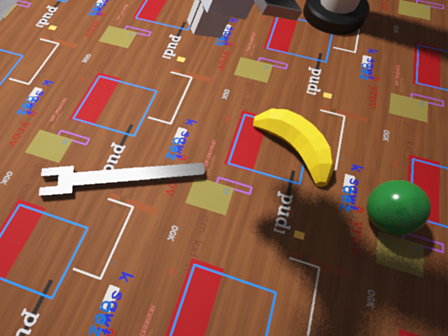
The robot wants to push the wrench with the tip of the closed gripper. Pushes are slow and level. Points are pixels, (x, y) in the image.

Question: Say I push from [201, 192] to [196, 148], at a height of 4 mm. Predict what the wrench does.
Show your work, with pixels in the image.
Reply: In the image, it goes mostly up.
The center of mass is at [116, 177].
The push's line passes right of the center of mass.
Pushing up, right of the center of mass, turns it counterclockwise.
Answer: It slides, and turns counterclockwise by about 20° (seen from above).
